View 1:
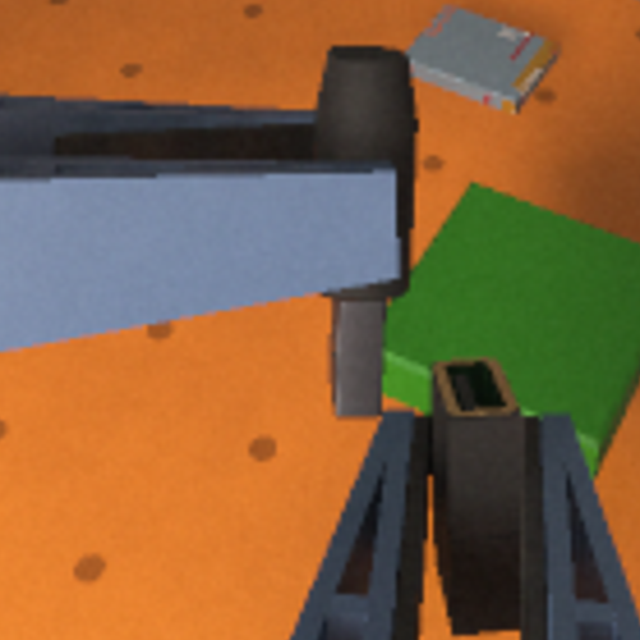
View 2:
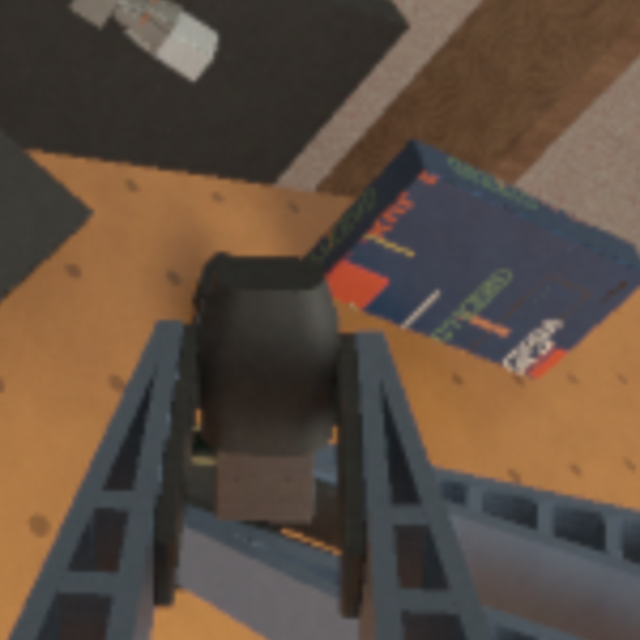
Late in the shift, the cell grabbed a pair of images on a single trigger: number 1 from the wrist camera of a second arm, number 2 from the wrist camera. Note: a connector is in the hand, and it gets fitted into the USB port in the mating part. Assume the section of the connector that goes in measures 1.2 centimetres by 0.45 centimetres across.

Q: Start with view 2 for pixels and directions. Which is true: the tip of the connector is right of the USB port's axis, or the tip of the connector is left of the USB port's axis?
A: Right

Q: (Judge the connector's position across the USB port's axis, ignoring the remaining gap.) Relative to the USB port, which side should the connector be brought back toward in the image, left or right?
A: Left

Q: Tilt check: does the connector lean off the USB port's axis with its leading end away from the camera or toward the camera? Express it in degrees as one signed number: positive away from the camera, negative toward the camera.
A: -4

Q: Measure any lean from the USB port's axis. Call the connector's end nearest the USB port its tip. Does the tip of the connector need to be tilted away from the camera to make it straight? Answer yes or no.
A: yes

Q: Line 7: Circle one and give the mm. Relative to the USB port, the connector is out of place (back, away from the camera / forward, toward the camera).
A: Forward, toward the camera, 12.9 mm

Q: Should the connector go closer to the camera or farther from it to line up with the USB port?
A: Farther
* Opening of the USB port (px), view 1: (474, 385)
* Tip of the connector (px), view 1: (354, 394)
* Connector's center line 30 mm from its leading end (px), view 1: (366, 98)
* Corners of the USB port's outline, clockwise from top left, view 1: (443, 365), (487, 361), (507, 407), (459, 411)
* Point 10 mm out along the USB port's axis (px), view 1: (472, 295)
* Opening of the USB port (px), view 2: (230, 445)
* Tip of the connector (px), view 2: (264, 509)
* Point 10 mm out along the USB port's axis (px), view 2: (231, 388)
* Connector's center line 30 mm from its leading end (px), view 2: (269, 305)
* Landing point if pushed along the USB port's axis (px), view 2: (263, 522)
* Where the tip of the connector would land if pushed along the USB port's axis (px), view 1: (354, 415)

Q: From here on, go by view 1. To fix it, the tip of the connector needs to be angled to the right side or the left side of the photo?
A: It needs to be angled to the right side.

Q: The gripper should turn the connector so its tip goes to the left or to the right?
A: So the tip goes to the right.
